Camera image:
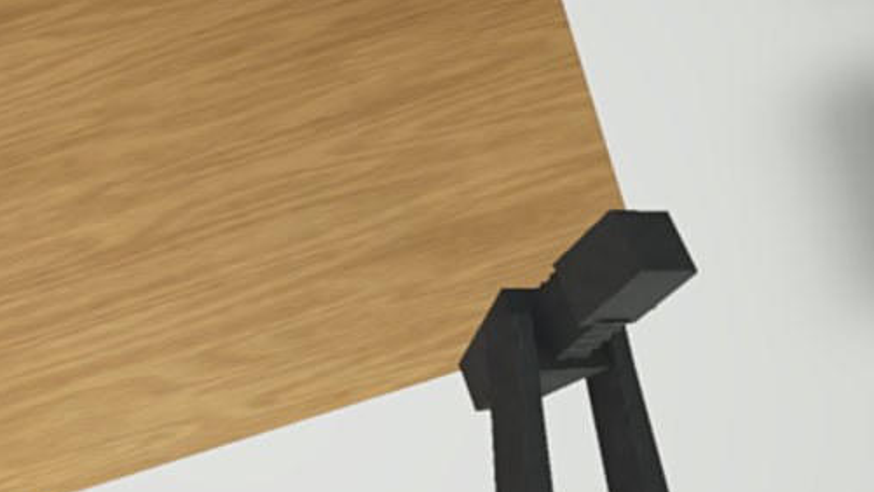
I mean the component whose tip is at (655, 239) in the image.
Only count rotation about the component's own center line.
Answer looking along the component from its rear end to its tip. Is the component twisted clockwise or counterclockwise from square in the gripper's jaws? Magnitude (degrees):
5 degrees counterclockwise
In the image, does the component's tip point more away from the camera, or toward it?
Toward
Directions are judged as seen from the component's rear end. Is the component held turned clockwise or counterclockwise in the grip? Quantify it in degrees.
5 degrees counterclockwise
